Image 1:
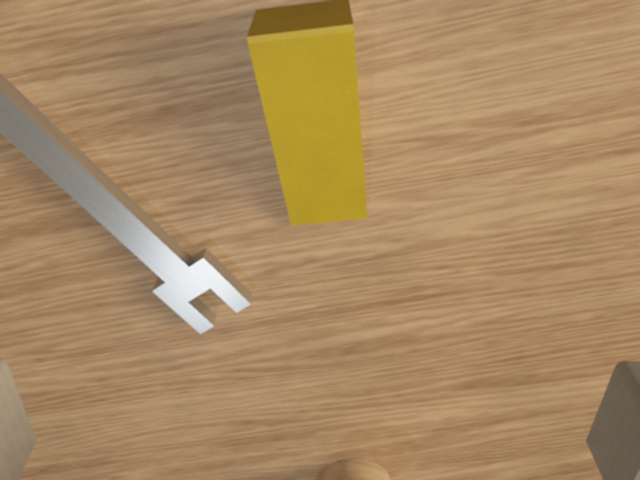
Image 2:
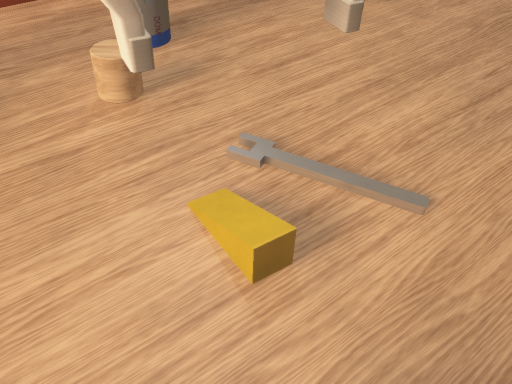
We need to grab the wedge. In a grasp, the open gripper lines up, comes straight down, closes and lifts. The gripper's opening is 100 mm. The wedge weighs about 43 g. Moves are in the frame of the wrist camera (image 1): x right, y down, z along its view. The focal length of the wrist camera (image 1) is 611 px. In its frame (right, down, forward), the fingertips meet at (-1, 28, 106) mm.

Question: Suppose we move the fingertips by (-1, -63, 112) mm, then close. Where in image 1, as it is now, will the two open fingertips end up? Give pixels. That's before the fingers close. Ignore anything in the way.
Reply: (174, 141) and (454, 143)

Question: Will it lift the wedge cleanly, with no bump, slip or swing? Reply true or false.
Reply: true
